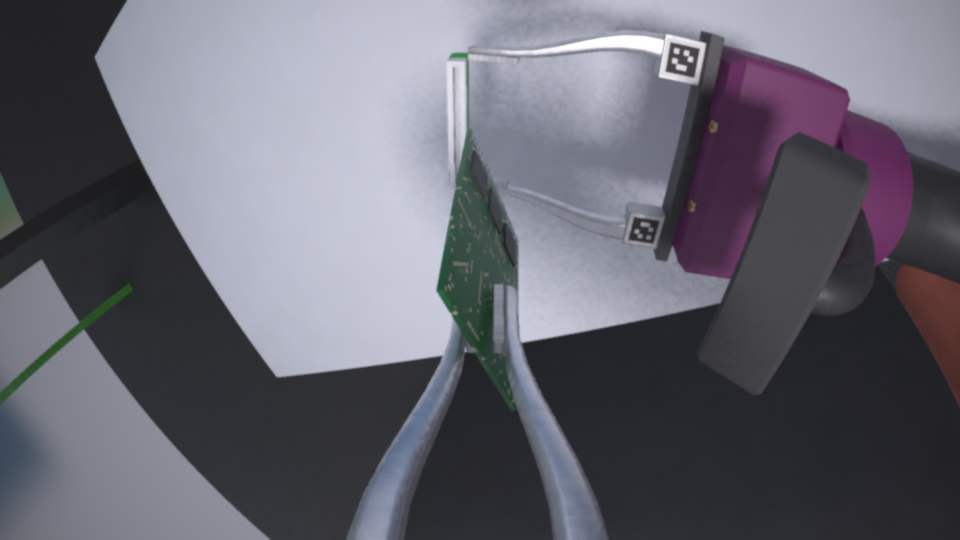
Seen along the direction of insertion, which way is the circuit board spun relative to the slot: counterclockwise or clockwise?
It's spun counterclockwise.
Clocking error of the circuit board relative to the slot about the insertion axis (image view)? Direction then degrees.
CCW 20.5 deg
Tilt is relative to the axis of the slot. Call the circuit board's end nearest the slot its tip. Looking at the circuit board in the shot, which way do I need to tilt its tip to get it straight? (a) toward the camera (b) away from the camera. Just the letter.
b
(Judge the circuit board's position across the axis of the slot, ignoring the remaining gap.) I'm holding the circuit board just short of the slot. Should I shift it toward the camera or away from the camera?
I should shift it toward the camera.
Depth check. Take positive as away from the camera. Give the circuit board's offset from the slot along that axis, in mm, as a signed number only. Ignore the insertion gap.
+10.0
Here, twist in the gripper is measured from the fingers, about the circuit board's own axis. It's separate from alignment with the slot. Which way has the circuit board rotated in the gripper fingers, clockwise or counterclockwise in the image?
Counterclockwise
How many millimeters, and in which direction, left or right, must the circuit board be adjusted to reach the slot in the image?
16.1 mm, left
